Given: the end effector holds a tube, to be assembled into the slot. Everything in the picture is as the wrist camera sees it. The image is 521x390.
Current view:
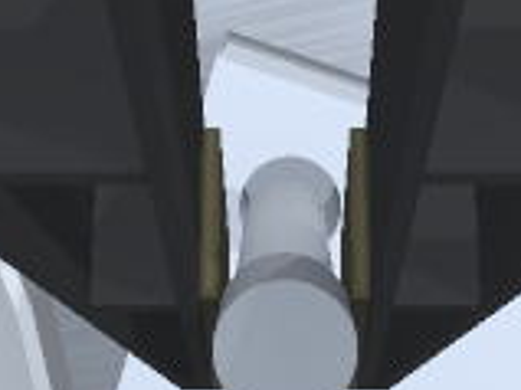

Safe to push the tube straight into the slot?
Yes. It's lined up and straight, so slide it straight in.

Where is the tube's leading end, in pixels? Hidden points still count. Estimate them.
[284, 220]

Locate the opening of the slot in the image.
[290, 208]

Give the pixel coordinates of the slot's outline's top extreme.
[290, 156]

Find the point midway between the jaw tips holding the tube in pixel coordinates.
[285, 315]

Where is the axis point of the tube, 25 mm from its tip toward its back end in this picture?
[284, 257]

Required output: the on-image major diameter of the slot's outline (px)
103

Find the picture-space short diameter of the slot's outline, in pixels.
101

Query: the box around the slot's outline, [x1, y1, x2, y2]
[239, 156, 341, 258]

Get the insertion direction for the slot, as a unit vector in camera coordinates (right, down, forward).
[0.00, -0.34, 0.94]

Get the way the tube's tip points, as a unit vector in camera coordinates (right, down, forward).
[0.00, -0.34, 0.94]

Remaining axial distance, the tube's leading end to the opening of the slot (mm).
Can't tell exactly when looking along the axis: about 3 to 23 mm. A look from the side would settle it.

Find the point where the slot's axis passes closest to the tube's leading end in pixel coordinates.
[290, 219]

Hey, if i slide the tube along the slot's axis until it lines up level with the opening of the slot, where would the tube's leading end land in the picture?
[284, 208]
